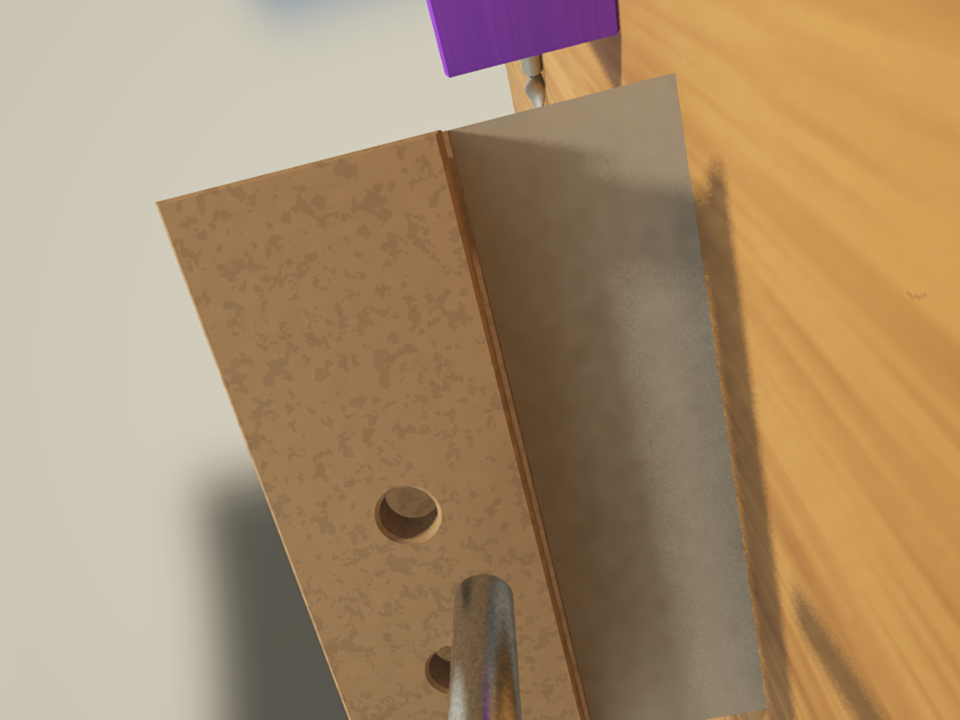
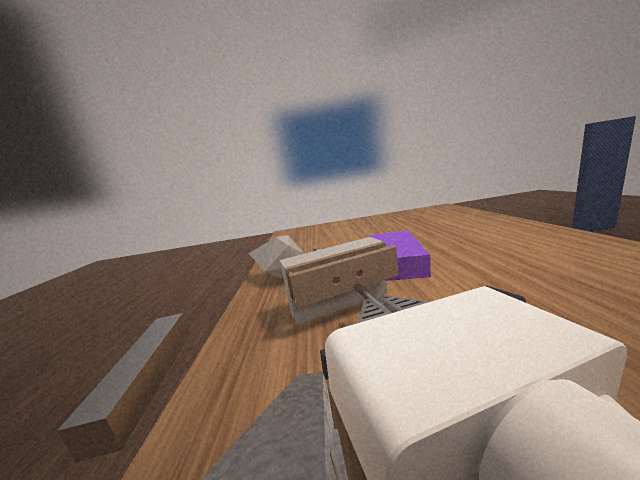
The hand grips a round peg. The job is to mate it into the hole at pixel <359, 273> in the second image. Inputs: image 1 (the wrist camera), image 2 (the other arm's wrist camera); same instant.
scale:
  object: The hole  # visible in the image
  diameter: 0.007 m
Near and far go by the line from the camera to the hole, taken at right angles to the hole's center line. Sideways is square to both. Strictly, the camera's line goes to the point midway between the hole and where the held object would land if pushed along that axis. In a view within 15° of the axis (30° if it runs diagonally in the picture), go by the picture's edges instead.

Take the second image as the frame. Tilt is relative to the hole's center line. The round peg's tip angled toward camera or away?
away

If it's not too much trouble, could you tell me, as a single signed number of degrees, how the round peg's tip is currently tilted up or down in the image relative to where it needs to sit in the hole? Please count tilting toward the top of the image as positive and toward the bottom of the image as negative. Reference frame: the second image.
+1.6°

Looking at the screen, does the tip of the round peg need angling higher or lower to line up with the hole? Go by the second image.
Lower

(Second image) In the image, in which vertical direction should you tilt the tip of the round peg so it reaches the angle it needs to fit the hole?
Down

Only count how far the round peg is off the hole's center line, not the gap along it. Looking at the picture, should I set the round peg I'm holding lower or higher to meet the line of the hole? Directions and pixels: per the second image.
higher

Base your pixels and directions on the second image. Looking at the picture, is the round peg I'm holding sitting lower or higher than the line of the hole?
lower

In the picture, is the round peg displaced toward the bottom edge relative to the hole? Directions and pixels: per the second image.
Yes
